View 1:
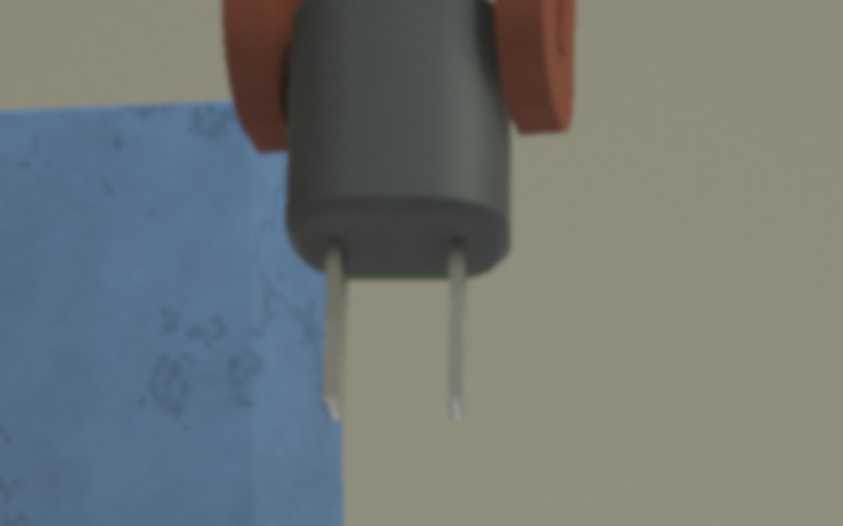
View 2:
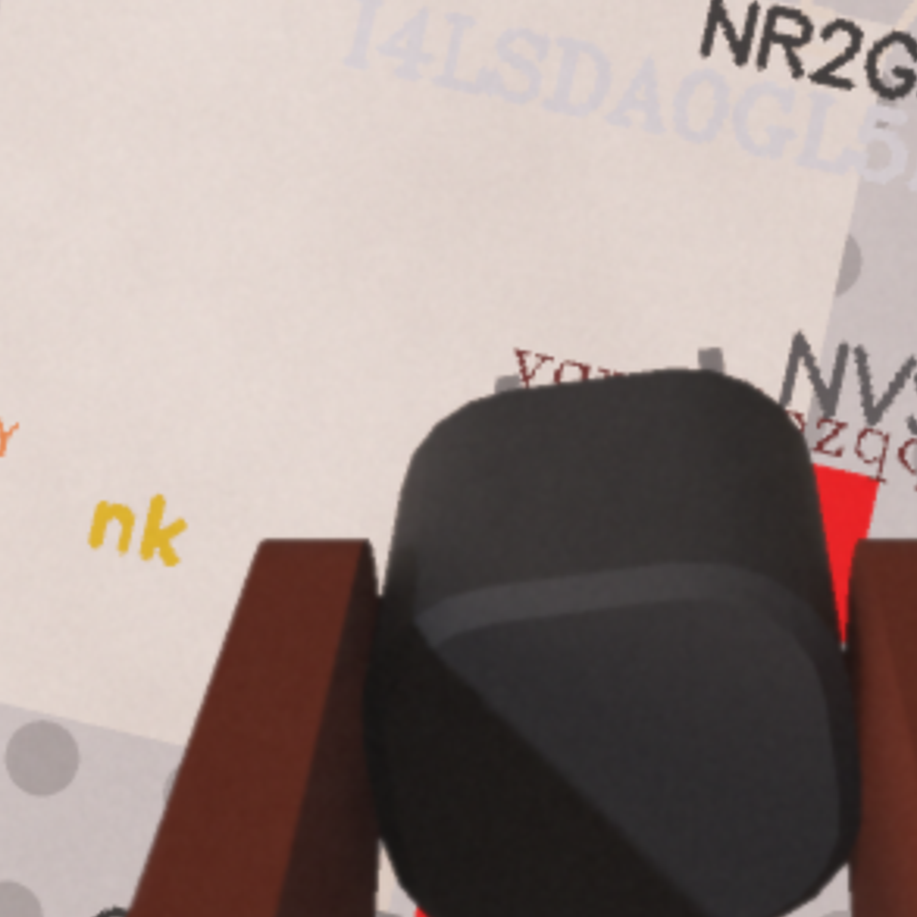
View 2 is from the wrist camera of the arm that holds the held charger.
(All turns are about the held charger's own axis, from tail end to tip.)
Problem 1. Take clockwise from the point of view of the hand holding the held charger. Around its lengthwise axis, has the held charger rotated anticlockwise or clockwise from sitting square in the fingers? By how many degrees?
Anticlockwise, 8°
